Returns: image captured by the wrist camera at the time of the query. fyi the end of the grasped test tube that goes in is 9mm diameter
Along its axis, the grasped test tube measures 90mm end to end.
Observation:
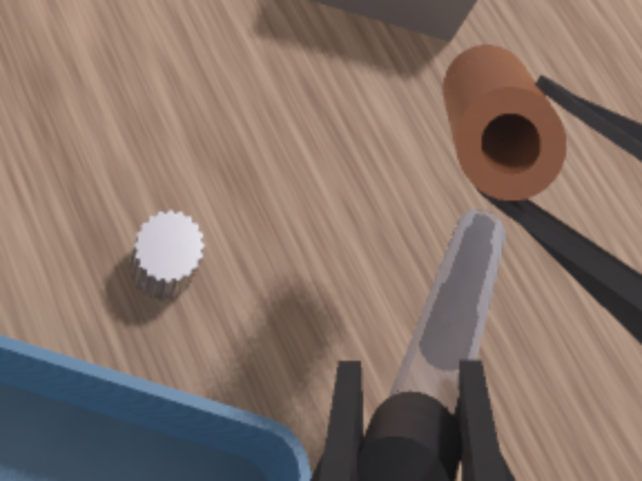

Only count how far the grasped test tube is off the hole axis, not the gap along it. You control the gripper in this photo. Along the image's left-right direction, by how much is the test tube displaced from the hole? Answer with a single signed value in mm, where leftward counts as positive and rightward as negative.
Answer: +8.4 mm
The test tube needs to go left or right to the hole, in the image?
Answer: Right
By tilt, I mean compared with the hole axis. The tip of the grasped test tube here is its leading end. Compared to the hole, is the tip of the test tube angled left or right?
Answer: Right.
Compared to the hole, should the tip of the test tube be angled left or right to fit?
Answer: Left.
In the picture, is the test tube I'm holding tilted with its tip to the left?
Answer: No
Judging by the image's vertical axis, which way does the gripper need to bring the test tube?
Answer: Up
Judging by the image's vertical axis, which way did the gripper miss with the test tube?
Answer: Down
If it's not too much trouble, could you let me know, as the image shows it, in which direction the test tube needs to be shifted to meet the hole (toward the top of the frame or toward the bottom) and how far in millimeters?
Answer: Toward the top of the frame, 9.1 mm
